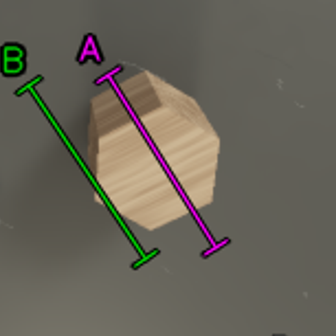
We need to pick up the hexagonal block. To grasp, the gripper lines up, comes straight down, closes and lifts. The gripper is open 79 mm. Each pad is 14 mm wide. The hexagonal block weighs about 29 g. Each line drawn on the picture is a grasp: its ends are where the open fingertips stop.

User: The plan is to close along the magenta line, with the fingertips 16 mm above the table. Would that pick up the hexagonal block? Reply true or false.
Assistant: true
